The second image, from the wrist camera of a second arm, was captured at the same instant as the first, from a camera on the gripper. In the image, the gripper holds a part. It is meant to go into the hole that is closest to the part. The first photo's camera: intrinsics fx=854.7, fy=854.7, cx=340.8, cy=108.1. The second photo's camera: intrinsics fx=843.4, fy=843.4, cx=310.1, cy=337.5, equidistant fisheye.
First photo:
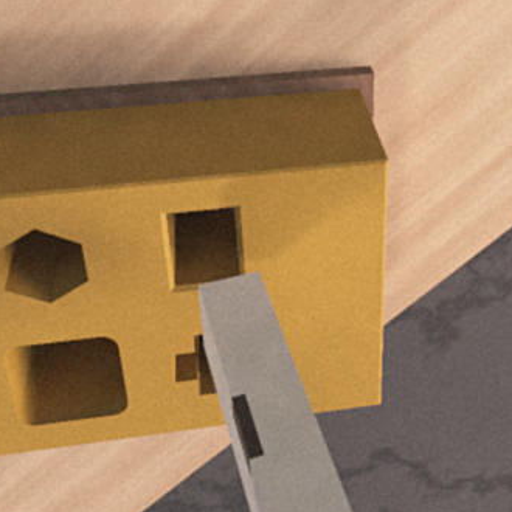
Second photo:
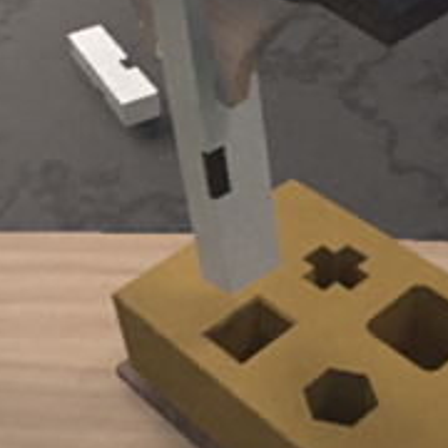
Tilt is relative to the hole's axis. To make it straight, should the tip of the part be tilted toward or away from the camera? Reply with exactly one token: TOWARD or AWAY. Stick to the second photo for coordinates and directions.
AWAY

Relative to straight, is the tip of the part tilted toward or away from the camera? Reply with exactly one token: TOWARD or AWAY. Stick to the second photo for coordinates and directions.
TOWARD

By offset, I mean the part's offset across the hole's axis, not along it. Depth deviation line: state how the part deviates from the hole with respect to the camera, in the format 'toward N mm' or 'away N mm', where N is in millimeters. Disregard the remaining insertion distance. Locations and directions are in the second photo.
away 4.5 mm

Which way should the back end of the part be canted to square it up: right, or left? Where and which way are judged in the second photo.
It should be canted right.

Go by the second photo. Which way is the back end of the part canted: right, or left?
It's canted left.

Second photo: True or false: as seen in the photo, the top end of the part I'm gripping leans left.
True
